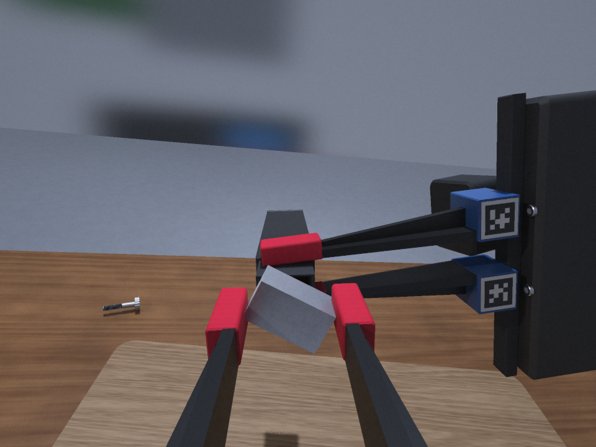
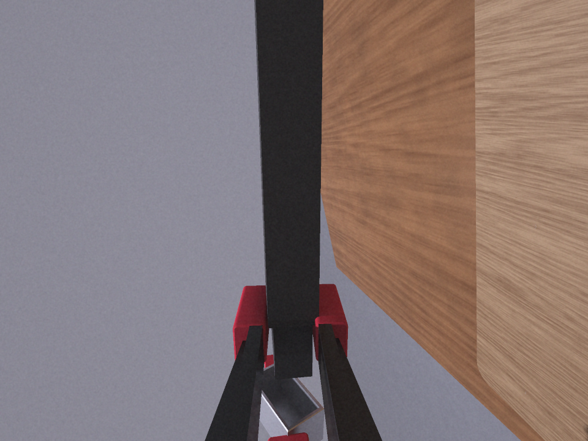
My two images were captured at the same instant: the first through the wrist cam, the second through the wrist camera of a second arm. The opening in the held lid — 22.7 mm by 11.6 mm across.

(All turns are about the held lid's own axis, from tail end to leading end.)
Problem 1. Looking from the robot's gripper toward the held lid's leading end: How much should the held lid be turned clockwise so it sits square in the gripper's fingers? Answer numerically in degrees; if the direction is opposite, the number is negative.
-28
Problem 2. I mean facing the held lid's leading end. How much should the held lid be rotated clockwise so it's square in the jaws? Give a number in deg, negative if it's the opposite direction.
28
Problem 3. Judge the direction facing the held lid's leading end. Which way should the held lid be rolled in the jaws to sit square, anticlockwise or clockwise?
clockwise
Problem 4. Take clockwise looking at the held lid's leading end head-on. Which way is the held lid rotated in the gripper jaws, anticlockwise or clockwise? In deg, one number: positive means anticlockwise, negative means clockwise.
28
